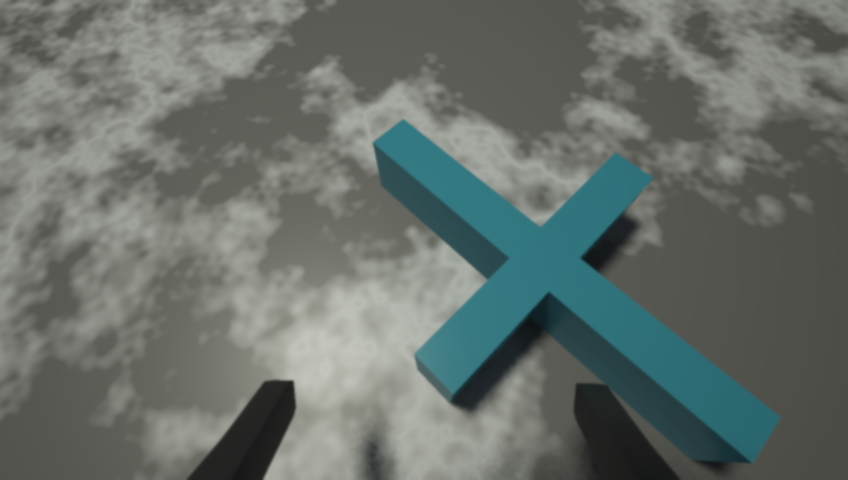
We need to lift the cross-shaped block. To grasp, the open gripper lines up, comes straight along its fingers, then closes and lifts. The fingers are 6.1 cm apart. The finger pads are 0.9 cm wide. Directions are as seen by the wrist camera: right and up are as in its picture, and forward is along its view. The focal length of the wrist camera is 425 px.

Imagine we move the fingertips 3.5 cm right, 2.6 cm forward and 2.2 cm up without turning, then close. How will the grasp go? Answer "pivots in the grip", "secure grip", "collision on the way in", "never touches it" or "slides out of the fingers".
never touches it

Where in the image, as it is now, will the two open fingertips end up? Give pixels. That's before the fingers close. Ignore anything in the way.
(448, 281) and (668, 282)

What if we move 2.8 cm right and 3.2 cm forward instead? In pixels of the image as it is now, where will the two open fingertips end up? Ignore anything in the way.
(421, 355) and (630, 357)

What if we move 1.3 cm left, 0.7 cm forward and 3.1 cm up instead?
(248, 251) and (506, 252)

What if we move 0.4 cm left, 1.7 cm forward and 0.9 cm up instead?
(301, 334) and (537, 336)

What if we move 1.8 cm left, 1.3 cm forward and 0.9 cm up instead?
(238, 341) and (481, 343)

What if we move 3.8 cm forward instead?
(332, 349) and (530, 351)

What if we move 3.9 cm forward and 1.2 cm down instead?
(332, 388) and (530, 391)
